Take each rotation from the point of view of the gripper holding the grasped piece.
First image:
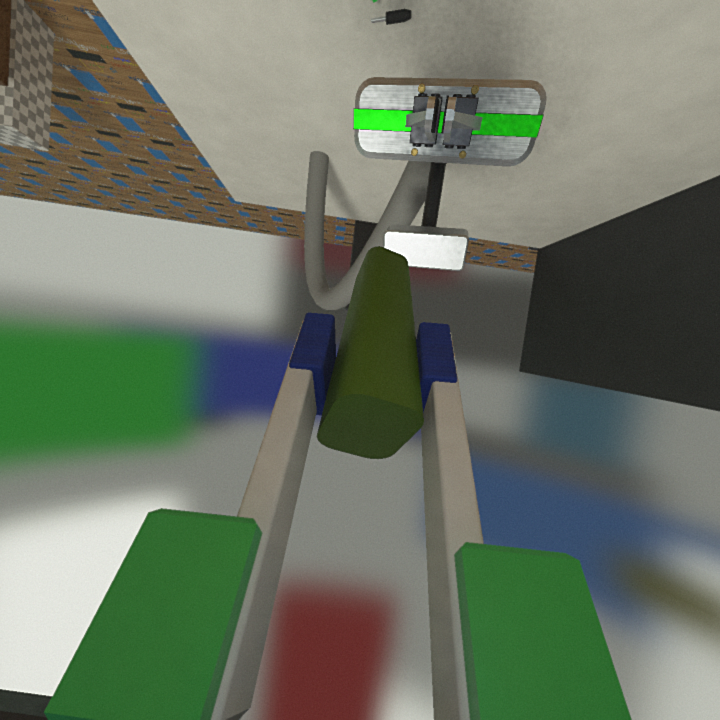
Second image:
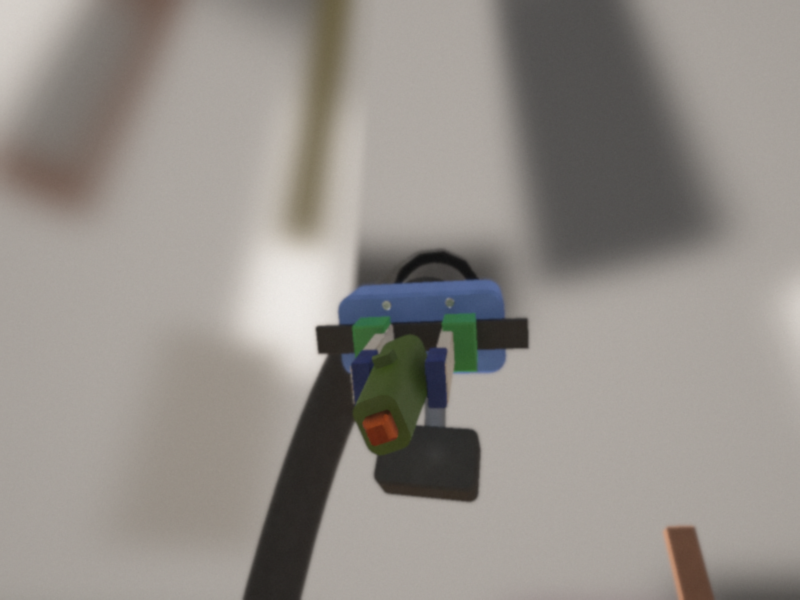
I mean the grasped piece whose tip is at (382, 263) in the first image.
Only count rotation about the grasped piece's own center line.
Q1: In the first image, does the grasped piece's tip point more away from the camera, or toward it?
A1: away
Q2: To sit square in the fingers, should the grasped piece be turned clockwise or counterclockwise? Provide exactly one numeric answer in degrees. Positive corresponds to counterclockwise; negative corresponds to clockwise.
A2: 19
